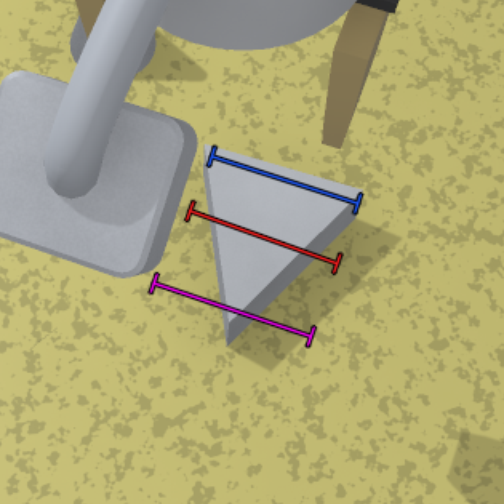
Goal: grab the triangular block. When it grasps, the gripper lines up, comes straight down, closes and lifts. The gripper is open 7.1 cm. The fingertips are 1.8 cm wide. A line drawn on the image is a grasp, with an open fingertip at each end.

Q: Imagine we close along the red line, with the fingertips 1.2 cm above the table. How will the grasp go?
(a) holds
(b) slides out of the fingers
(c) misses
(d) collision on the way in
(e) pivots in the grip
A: a
